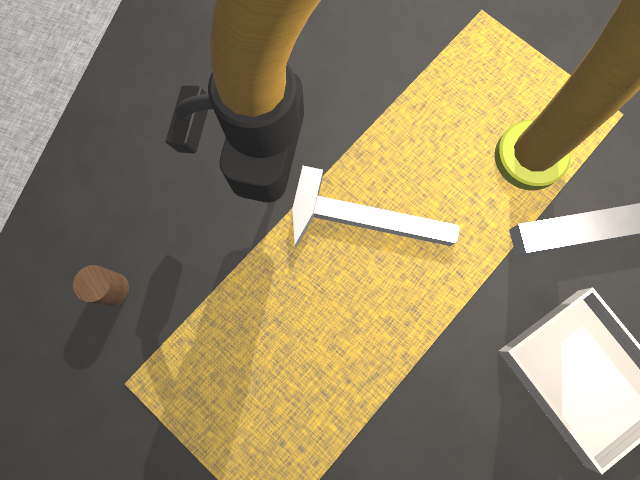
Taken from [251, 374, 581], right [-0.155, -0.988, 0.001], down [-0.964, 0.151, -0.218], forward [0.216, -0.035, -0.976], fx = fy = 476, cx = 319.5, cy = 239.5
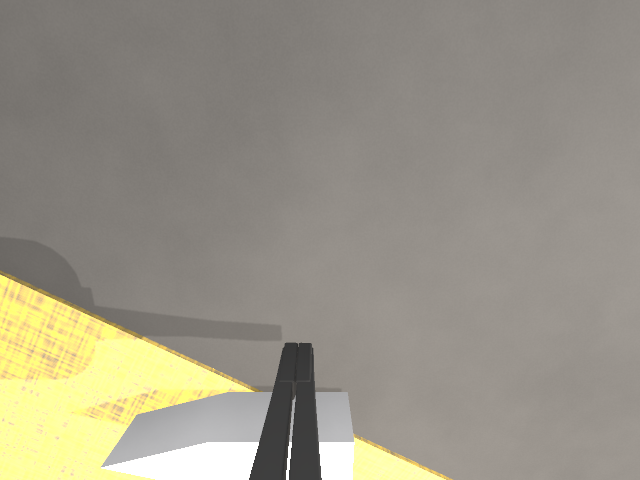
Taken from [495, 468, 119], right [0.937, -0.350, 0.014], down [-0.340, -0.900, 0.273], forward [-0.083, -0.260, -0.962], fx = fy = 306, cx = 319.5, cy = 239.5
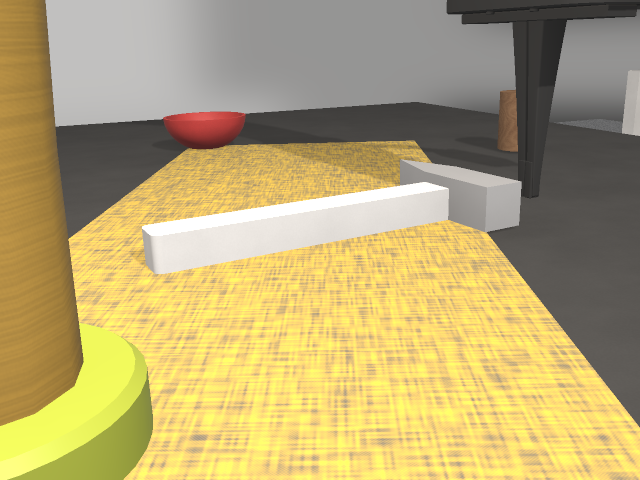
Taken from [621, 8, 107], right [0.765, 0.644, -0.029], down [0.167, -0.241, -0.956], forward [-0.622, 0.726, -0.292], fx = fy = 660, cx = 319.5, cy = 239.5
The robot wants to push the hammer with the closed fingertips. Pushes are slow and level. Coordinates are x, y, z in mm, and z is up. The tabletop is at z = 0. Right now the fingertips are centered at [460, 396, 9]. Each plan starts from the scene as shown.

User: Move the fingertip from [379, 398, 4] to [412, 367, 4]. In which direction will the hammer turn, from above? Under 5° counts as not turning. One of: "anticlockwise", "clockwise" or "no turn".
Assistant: anticlockwise

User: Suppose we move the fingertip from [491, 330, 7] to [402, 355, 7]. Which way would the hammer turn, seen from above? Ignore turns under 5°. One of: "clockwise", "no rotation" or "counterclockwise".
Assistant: clockwise

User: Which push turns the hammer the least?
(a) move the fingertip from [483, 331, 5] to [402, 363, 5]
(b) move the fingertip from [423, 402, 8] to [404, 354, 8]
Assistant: (a)

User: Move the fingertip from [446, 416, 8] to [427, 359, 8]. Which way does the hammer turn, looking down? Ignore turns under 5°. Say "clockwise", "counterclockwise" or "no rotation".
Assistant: no rotation

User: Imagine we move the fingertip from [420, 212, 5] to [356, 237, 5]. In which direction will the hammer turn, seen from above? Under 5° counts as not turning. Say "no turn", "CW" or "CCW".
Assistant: CW

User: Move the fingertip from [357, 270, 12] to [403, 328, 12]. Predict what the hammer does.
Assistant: It slides, and turns counterclockwise by about 10° (seen from above).

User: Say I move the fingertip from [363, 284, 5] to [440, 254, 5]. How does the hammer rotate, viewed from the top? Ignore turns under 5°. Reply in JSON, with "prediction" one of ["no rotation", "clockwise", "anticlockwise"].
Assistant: {"prediction": "anticlockwise"}

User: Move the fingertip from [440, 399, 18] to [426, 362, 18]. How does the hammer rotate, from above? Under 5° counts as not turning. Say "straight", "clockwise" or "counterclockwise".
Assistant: straight

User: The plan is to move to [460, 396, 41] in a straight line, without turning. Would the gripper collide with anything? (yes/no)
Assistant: no

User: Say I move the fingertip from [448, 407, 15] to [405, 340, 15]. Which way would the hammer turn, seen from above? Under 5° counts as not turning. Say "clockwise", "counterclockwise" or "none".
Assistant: counterclockwise

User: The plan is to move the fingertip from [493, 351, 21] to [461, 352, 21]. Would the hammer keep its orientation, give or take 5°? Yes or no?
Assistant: Yes
